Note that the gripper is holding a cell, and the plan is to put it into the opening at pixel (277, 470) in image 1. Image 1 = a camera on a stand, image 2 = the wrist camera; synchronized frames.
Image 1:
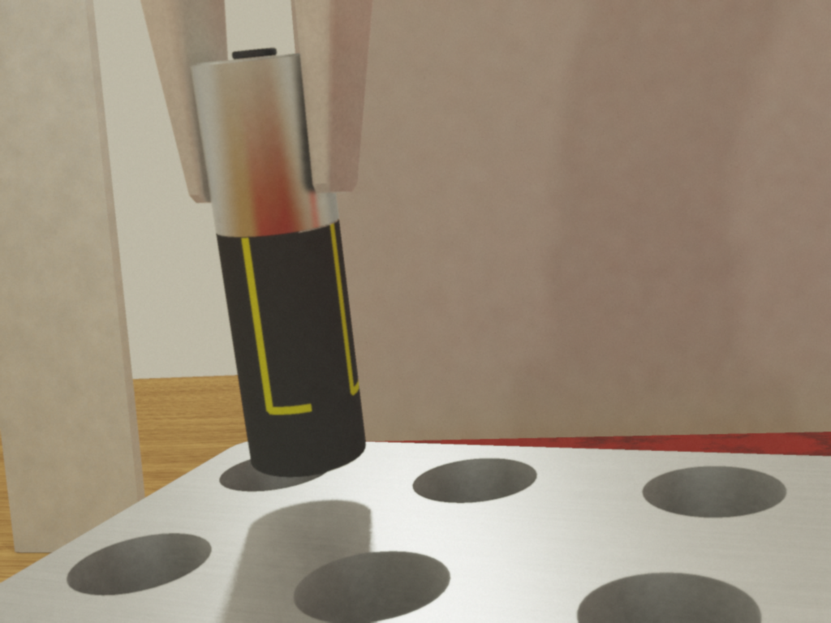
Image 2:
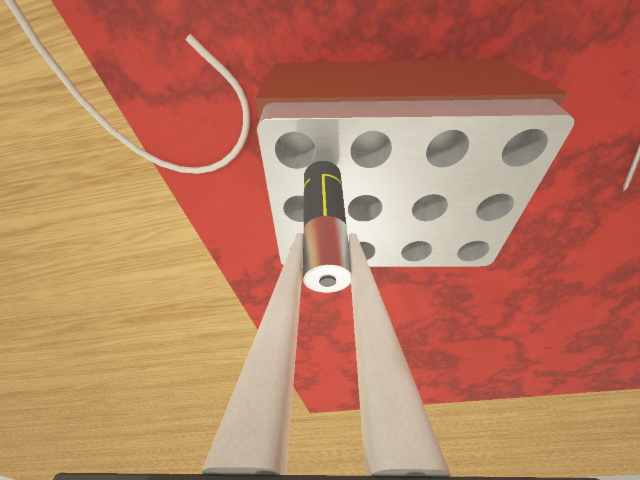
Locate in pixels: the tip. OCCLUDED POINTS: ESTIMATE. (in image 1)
[308, 454]
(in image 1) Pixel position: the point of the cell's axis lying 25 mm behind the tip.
[290, 321]
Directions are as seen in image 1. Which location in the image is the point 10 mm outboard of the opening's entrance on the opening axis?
[270, 422]
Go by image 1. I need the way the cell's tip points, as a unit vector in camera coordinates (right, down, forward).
[0.10, 0.96, 0.26]
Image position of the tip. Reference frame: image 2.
[322, 176]
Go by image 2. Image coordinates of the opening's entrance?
[295, 151]
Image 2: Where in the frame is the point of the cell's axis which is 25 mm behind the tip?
[324, 206]
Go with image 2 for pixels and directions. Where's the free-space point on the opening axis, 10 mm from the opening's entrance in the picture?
[294, 160]
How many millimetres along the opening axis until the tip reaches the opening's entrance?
7.9 mm
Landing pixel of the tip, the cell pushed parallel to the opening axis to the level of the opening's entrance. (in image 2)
[322, 168]
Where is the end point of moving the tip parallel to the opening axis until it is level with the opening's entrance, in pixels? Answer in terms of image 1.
[314, 495]
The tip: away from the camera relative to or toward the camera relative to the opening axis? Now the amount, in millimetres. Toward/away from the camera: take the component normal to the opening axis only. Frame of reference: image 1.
17.5 mm toward
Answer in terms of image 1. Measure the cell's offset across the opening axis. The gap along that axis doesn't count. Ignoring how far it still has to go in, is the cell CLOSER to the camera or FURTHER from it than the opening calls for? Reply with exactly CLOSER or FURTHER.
CLOSER
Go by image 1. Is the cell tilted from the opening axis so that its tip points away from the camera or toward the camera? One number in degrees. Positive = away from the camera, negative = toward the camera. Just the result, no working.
+4
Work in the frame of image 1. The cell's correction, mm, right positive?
-6.4 mm
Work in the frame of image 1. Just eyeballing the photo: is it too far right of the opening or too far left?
It's too far right.
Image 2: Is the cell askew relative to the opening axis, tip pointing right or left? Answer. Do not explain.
left
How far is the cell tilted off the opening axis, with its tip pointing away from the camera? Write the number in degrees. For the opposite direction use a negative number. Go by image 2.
-3
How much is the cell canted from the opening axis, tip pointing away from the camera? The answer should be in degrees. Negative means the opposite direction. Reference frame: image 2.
-3
